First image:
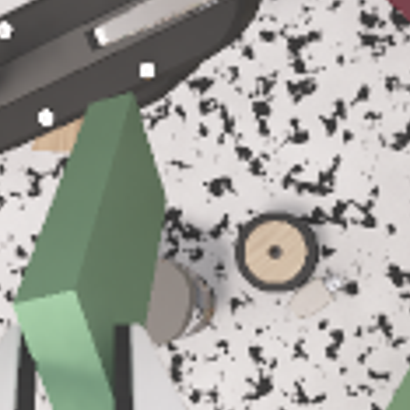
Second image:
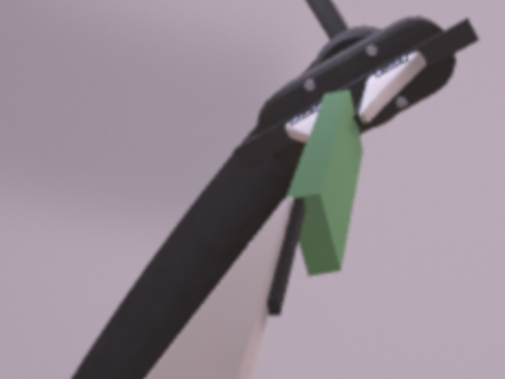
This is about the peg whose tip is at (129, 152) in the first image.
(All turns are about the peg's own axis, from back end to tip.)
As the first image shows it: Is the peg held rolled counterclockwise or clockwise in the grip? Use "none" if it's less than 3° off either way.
Counterclockwise
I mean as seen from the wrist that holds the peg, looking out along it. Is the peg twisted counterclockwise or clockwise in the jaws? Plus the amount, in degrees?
Counterclockwise, 18°
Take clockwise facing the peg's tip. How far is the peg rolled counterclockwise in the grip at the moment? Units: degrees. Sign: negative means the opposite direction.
-18
